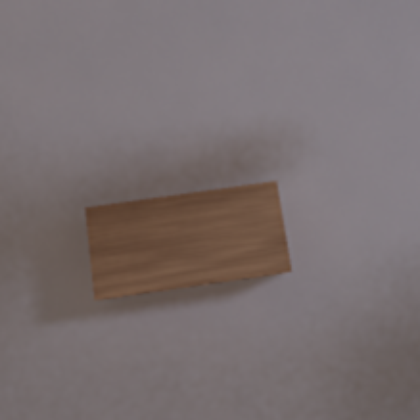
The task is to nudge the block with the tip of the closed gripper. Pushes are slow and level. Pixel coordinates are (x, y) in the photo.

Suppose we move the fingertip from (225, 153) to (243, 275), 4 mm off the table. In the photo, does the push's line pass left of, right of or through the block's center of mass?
Right of it

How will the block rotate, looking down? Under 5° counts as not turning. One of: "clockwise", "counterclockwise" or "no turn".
clockwise
